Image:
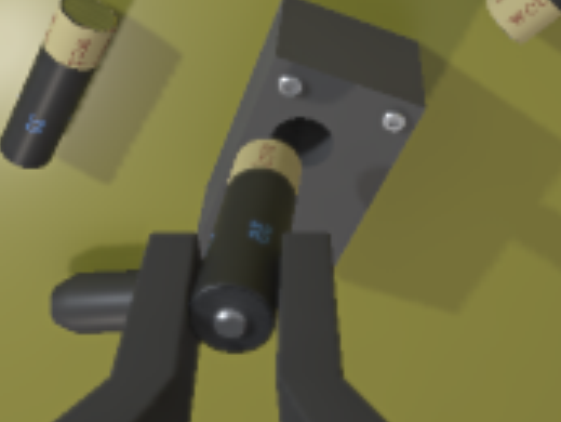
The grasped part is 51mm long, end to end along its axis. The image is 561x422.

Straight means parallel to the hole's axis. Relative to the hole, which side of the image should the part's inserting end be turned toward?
Left

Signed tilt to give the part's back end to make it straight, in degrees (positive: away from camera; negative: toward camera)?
+10°

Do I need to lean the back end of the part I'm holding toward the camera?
No.

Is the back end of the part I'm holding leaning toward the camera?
Yes.

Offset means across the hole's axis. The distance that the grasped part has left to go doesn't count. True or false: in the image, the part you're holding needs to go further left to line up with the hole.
False

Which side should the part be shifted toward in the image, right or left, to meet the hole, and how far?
Right, 6.9 mm

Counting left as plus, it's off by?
6.9 mm

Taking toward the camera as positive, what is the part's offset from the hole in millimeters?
5.9 mm

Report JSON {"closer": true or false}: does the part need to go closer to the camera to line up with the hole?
{"closer": false}

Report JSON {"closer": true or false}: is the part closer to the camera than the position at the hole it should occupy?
{"closer": true}
